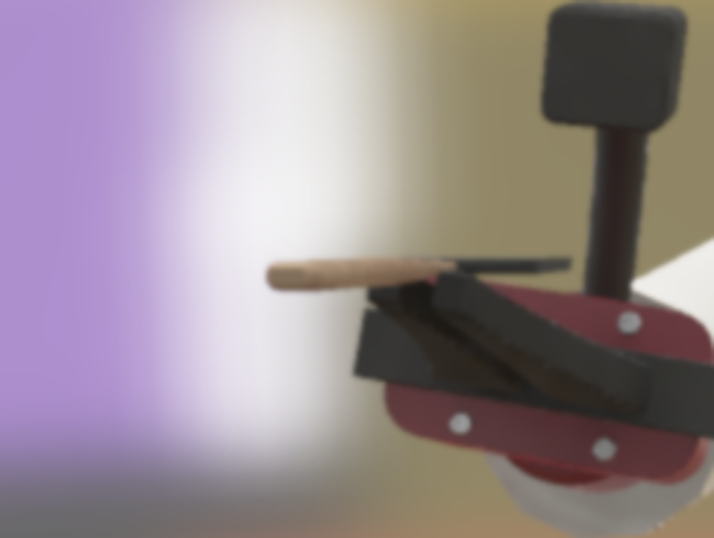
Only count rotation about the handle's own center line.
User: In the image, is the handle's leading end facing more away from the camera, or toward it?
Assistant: Toward
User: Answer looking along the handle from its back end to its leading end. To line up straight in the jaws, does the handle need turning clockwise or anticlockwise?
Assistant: Anticlockwise
